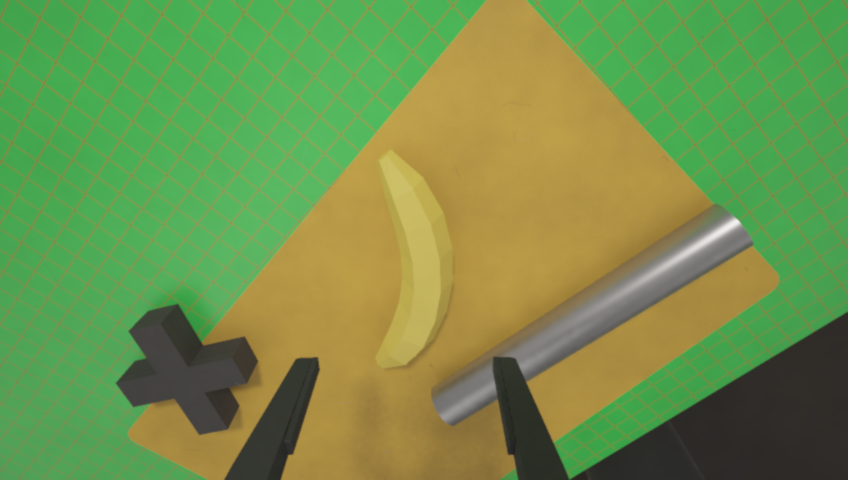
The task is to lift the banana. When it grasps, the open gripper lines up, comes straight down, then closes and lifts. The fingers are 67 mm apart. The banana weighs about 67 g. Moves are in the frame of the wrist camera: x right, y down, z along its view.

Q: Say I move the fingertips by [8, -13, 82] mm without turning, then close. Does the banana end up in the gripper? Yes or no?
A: No

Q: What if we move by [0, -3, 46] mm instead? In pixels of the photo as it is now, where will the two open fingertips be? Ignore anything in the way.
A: [341, 330] and [478, 330]

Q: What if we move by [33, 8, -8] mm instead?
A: [403, 391] and [585, 391]
